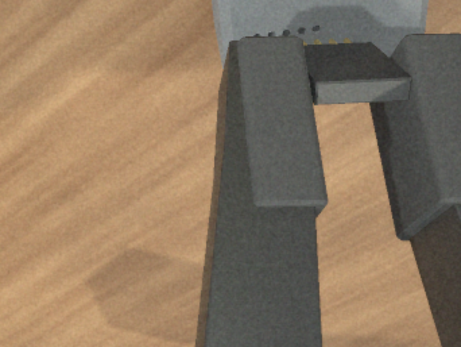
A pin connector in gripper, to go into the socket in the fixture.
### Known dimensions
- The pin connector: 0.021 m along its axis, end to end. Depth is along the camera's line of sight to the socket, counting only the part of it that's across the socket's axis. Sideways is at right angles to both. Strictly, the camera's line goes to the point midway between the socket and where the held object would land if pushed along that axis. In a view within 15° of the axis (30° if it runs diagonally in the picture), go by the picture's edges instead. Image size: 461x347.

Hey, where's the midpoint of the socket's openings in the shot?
[286, 33]
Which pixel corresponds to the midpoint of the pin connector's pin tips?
[316, 42]
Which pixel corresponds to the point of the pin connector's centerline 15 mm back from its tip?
[348, 75]
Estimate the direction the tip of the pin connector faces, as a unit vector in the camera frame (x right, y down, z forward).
[-0.07, -0.37, 0.93]
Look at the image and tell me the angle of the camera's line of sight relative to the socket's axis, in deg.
36.8
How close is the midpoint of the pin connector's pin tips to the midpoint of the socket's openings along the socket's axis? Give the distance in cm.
0.35 cm
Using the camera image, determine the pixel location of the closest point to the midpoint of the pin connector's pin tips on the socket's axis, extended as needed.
[290, 45]
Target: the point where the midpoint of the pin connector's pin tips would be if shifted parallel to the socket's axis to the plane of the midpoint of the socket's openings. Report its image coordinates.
[312, 30]
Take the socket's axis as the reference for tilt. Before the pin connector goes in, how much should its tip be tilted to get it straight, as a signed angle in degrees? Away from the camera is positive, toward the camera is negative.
-13.2°
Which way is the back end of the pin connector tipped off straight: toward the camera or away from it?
The back end is tipped toward the camera.
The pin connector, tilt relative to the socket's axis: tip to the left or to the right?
left
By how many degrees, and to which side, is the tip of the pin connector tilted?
9.2° to the left
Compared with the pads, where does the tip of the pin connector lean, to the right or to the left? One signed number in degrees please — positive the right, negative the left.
-3.4
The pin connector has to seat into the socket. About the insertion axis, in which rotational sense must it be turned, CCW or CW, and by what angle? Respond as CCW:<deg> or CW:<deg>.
CCW:8.8
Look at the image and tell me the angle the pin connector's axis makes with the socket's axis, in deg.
16.1
